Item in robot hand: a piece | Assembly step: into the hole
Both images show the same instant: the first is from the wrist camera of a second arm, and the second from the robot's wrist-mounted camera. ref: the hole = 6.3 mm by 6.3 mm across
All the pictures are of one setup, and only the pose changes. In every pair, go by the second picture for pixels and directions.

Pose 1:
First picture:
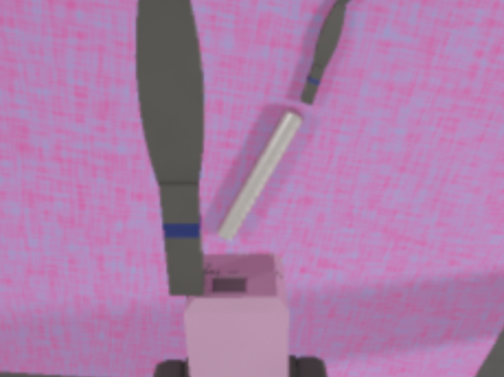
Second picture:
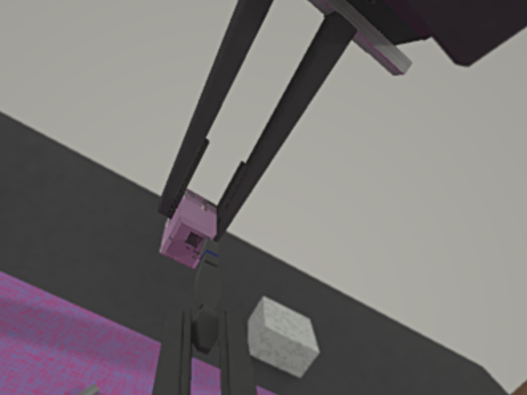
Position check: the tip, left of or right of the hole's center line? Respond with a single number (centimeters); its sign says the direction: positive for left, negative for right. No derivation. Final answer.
-0.8
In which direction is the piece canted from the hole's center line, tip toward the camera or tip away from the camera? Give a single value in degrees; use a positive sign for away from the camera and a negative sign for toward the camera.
0
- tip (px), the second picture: (209, 244)
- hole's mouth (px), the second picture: (193, 240)

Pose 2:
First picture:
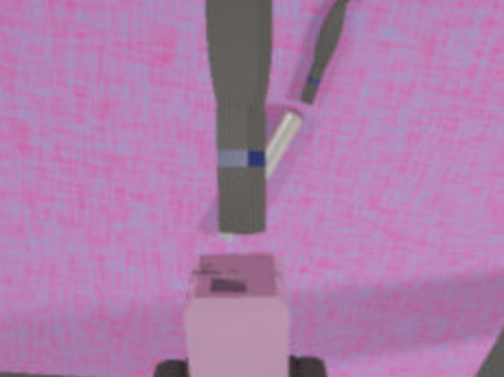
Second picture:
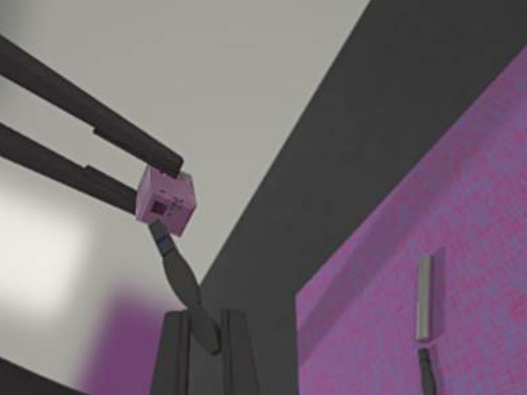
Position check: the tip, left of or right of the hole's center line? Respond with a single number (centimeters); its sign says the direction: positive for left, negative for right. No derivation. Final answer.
0.1
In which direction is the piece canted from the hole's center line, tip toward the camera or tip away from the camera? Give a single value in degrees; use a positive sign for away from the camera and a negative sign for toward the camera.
-8
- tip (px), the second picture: (157, 225)
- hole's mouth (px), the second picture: (159, 209)

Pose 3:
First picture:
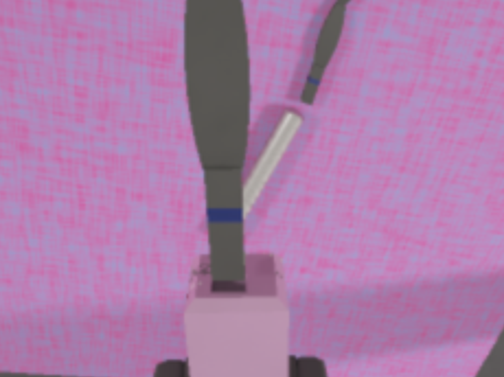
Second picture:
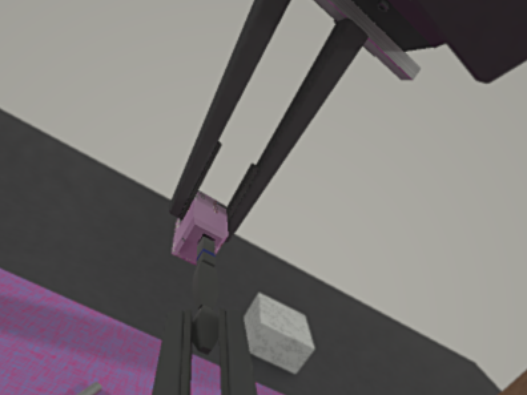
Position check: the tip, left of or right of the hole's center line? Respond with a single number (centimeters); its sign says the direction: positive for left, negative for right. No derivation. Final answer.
0.0
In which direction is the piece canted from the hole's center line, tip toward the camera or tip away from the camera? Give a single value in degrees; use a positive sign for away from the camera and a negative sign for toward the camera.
0
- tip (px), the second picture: (205, 244)
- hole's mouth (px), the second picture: (205, 241)

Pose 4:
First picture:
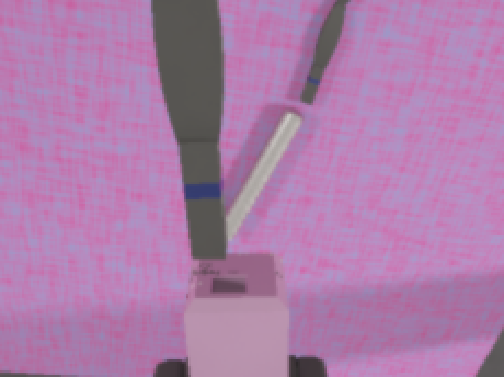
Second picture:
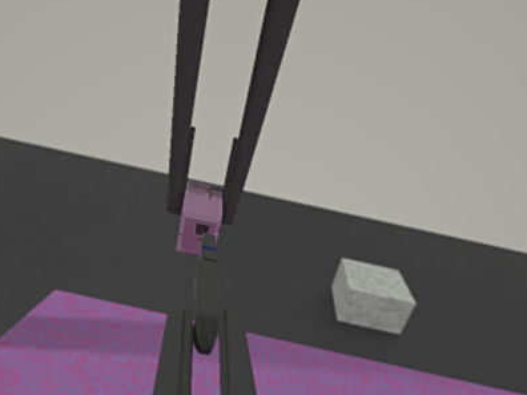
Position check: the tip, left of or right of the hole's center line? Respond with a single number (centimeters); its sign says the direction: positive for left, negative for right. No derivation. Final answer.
-0.3
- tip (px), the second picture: (208, 239)
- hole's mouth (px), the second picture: (202, 230)

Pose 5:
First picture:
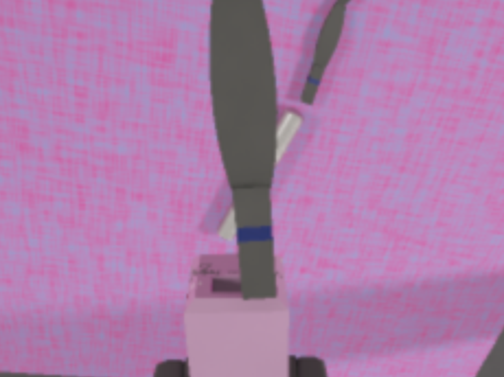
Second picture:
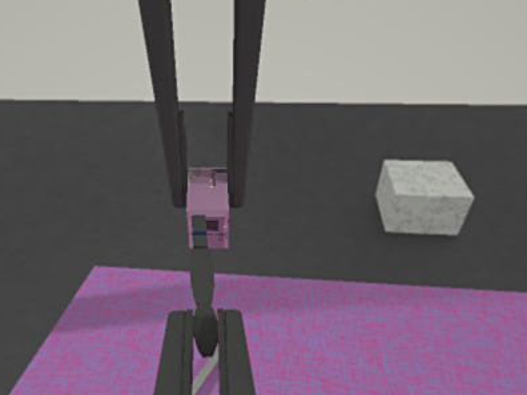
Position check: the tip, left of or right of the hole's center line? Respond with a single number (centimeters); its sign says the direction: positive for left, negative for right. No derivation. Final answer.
0.6
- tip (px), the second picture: (198, 220)
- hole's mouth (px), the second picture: (211, 226)
